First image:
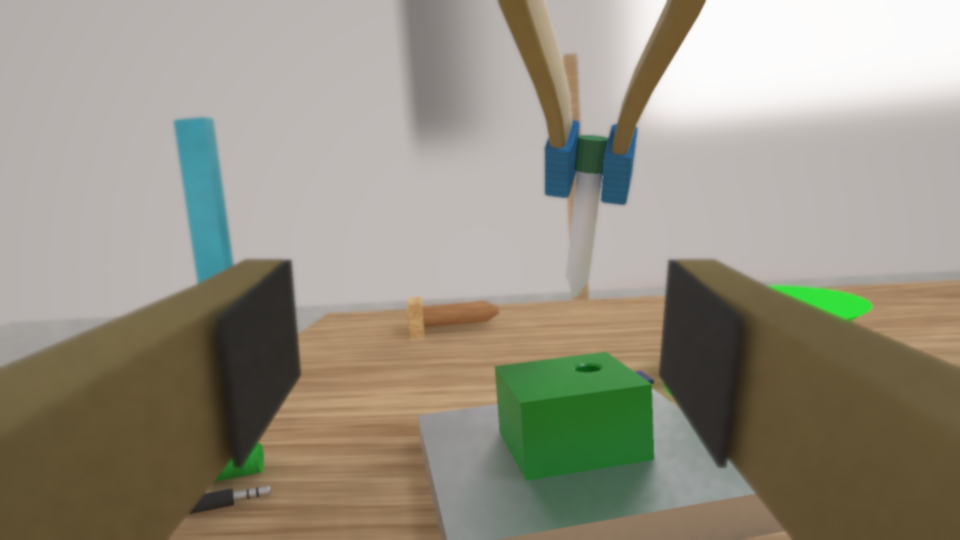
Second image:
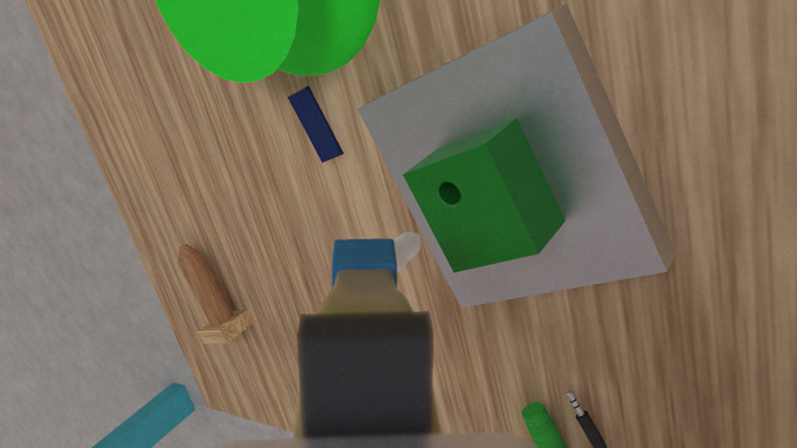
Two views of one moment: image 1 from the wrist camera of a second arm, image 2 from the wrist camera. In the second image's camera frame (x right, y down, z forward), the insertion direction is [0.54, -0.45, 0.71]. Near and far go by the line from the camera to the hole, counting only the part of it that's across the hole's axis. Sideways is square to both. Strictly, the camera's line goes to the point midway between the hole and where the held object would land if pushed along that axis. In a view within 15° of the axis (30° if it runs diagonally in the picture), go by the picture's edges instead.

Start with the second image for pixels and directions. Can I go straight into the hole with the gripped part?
Not yet. Tilt the gripped part's rear end 15° away from the camera, pivoting on its tip. Shift the gripped part 4.0 mm up in the image. Then guide it straight in.
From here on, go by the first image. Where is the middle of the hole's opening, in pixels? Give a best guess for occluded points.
(587,367)
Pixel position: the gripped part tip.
(575,295)
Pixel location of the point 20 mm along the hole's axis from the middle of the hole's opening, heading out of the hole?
(585,316)
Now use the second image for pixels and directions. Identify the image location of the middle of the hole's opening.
(448,194)
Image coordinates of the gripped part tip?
(417,236)
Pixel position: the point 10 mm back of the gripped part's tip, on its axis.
(407,245)
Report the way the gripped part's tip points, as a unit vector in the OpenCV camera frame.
[0.38, -0.32, 0.87]
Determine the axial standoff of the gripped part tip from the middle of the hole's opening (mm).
28.8
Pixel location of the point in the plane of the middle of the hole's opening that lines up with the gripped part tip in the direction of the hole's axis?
(455,202)
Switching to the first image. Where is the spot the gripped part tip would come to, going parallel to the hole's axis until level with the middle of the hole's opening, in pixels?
(579,369)
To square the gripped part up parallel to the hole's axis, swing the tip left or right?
Right
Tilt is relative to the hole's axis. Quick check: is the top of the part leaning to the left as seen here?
No.
